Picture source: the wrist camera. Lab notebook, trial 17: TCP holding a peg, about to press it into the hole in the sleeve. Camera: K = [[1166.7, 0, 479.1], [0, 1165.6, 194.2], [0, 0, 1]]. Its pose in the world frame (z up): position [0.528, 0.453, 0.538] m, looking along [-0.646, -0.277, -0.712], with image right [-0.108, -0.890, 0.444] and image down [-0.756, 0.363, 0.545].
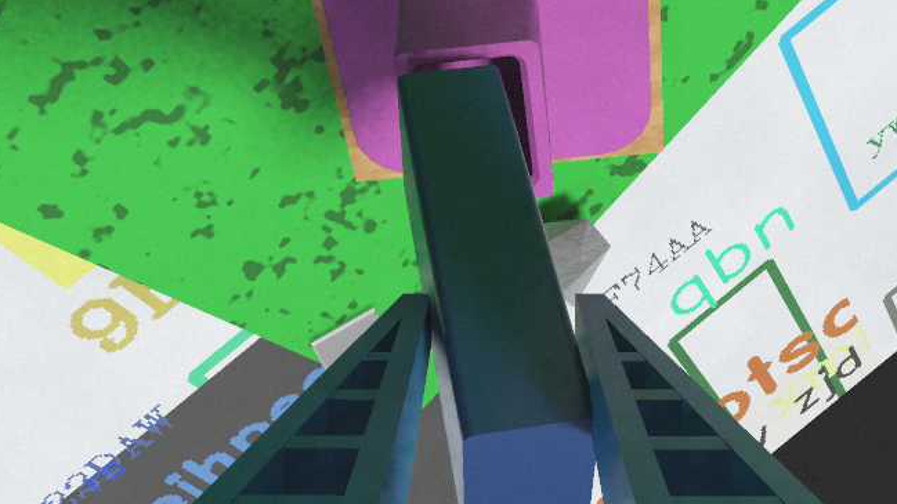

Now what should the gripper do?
Tilt the peg's back end 9° left and 4° closer to the camera, pivoting on its tip. Twist it 6° counterclockwise, as seen from its back end. Move the peg 4.0 mm right and 2.2 mm farther from the camera. Then slide it straight in.

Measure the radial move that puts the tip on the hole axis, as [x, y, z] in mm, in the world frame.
[-2.7, -3.3, 1.6]

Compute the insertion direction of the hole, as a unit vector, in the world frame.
[0.01, -0.44, -0.90]

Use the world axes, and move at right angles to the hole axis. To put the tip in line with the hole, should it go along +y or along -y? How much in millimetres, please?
3.3 mm -y
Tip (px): (450, 132)
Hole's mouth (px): (477, 129)
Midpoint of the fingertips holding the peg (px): (503, 318)
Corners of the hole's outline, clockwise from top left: (416, 69), (518, 58), (534, 183), (439, 192)
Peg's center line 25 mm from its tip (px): (478, 258)
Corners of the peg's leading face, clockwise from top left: (395, 75), (500, 63), (498, 183), (404, 194)
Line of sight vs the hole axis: 38°
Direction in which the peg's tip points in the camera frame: [-0.16, -0.70, 0.70]
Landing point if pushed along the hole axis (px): (450, 116)
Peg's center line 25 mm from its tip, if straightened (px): (447, 250)
